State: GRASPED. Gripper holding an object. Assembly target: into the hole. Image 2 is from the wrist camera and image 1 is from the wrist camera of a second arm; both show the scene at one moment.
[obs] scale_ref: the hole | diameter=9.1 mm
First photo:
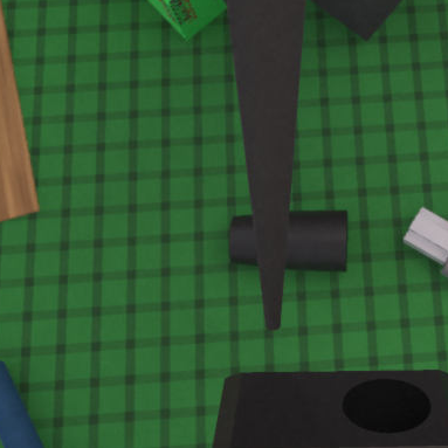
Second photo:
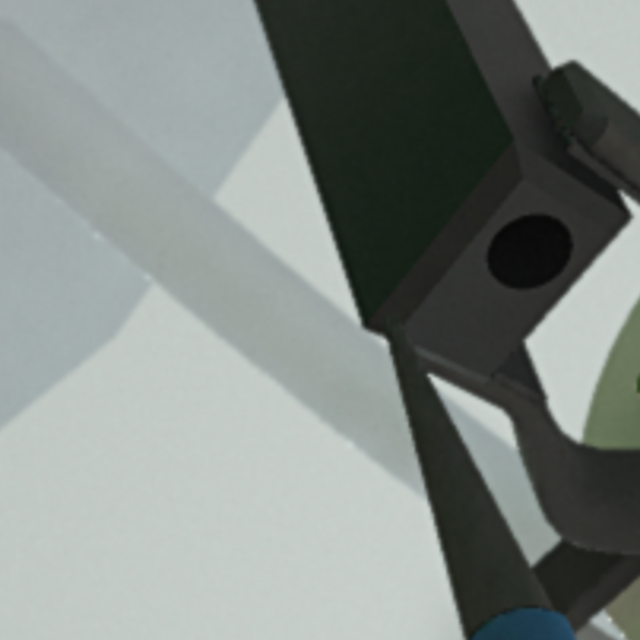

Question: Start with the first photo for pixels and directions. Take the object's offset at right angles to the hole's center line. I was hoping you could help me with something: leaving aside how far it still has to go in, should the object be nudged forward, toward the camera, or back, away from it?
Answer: forward
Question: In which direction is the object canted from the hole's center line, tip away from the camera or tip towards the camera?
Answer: Away
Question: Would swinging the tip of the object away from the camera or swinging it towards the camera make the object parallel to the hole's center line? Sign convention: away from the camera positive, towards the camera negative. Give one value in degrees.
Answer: -3
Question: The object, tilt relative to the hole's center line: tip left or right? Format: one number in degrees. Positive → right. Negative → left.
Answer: 0
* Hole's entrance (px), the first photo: [386, 404]
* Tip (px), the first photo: [273, 326]
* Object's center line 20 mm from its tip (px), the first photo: [269, 159]
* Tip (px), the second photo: [390, 320]
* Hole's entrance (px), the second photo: [530, 252]
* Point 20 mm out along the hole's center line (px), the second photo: [591, 385]
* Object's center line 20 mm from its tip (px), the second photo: [447, 467]
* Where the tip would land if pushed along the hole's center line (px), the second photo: [382, 299]
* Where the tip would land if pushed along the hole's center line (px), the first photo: [273, 352]
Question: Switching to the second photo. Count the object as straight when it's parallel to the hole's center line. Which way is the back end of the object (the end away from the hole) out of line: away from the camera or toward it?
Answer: Away from the camera
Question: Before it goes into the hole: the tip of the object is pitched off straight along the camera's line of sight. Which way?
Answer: Toward the lens
